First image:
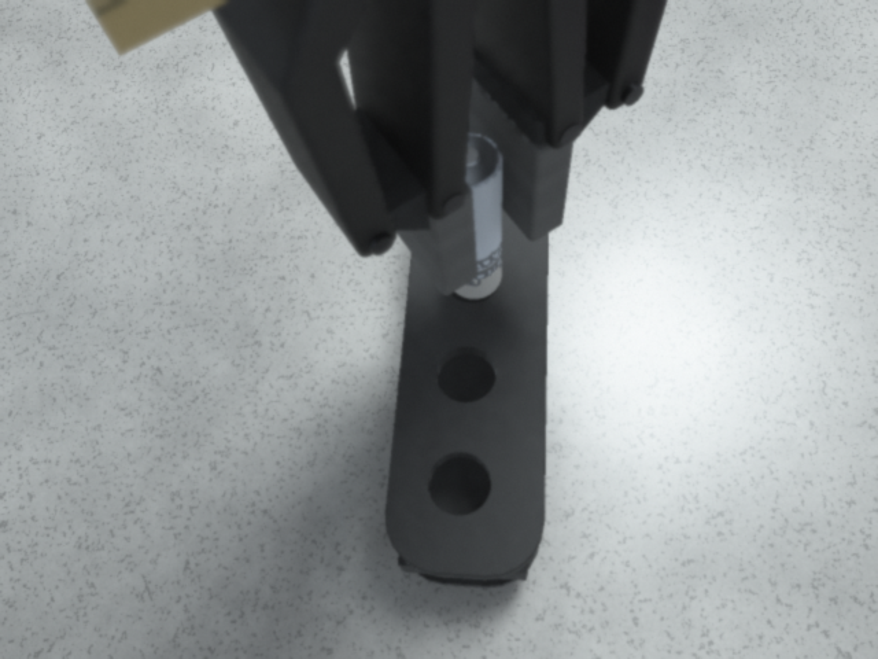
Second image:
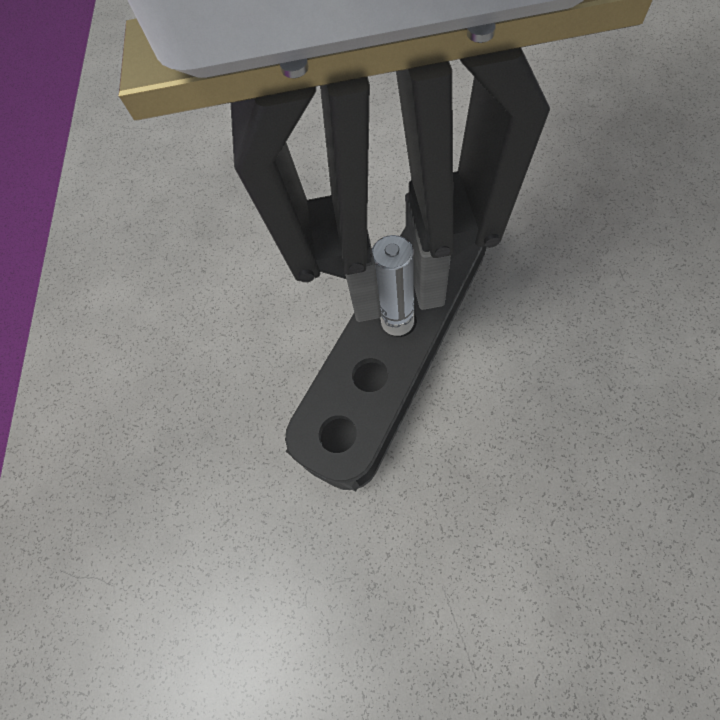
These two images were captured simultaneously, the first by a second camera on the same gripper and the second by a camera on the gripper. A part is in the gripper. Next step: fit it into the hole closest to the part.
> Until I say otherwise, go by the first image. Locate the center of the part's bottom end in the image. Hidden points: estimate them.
[474, 275]
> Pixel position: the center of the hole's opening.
[472, 277]
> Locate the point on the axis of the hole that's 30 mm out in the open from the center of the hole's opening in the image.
[467, 215]
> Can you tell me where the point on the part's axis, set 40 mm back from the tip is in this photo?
[469, 188]
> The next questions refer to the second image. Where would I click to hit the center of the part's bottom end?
[397, 321]
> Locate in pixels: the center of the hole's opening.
[399, 321]
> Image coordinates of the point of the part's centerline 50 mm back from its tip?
[392, 251]
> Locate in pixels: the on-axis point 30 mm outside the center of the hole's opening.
[397, 283]
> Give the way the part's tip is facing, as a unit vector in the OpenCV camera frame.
[0.08, 0.41, 0.91]
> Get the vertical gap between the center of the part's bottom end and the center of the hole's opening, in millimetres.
0.2 mm
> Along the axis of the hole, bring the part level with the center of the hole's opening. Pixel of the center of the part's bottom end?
[397, 321]
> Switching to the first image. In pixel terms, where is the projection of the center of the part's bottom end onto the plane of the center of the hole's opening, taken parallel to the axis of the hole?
[474, 276]
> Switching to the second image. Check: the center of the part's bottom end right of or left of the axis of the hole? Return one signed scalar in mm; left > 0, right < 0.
0.8
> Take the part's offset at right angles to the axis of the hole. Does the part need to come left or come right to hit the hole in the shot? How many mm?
Right, 0.8 mm
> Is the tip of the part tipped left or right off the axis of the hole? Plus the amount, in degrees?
0°
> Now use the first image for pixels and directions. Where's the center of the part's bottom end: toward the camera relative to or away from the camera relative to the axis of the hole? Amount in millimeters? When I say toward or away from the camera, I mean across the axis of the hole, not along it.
away, 0.3 mm
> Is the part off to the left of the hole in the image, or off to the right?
It's off to the right.
